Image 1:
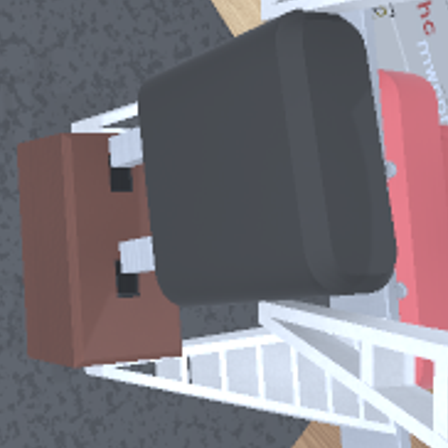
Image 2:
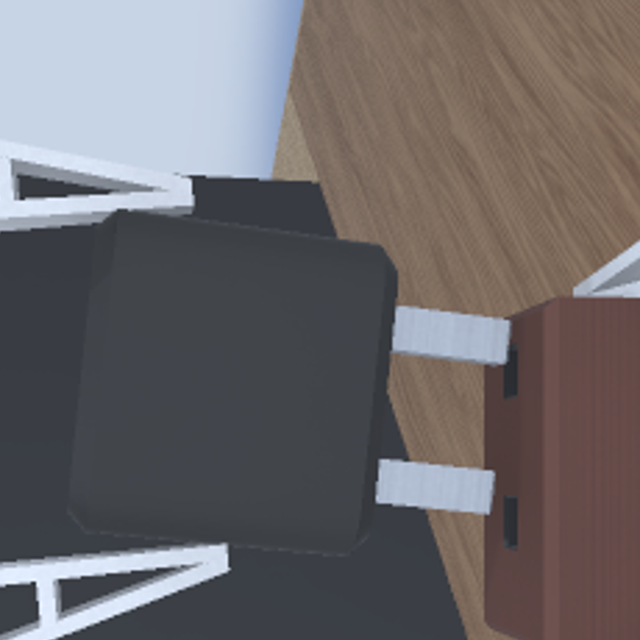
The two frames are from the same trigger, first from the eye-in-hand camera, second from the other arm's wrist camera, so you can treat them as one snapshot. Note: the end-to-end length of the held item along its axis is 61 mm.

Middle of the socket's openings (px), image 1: [124, 225]
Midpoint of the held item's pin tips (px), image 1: [122, 205]
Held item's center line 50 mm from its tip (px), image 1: [297, 158]
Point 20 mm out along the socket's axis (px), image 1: [181, 222]
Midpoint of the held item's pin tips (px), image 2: [497, 418]
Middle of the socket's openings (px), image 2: [510, 446]
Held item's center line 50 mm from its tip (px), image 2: [159, 378]
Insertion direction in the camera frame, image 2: [0.99, 0.00, 0.11]
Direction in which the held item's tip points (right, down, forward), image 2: [0.98, 0.10, 0.15]
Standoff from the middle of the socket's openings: 1.6 mm
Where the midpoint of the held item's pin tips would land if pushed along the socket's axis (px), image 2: [507, 418]
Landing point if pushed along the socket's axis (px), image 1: [118, 205]
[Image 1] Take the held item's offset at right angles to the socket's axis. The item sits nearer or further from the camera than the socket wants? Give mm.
Nearer, 1.0 mm.
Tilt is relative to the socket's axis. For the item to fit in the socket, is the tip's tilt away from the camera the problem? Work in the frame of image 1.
No
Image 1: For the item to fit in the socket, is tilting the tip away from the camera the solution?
Yes
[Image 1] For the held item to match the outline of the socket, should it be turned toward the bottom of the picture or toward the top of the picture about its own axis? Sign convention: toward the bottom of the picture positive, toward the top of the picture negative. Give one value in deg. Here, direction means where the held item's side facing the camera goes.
+1.2
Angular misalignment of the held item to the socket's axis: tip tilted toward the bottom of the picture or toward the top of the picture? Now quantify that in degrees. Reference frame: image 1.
Down, 5.8°
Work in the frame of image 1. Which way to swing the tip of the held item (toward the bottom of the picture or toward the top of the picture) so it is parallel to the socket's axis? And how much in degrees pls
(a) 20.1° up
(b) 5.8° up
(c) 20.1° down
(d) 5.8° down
b
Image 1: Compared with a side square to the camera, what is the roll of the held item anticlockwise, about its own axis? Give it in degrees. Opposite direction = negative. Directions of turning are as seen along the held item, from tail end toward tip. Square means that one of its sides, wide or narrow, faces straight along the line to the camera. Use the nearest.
-12.3
